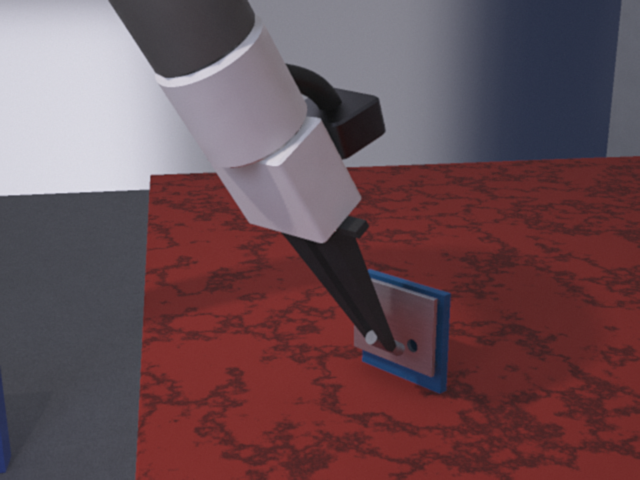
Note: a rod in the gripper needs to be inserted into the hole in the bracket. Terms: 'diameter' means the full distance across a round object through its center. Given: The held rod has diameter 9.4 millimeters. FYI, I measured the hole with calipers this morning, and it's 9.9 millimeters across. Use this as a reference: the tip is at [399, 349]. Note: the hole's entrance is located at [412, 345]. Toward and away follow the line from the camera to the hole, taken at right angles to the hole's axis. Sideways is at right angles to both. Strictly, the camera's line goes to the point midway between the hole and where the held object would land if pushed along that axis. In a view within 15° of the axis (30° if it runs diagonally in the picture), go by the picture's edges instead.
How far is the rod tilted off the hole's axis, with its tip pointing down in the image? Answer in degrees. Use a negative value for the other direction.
+26

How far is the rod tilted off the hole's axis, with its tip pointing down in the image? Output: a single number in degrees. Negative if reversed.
+26

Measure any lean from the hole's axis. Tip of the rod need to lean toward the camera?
Yes

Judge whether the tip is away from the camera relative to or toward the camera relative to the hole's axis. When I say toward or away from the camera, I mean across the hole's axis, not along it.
Toward

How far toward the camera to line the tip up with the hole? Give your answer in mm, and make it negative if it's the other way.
-9
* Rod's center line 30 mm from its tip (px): [373, 338]
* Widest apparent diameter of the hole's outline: 14 px
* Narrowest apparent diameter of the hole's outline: 10 px
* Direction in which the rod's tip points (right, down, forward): [0.63, 0.34, 0.69]
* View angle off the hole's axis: 45°
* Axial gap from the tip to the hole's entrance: 22 mm
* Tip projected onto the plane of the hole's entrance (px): [419, 340]
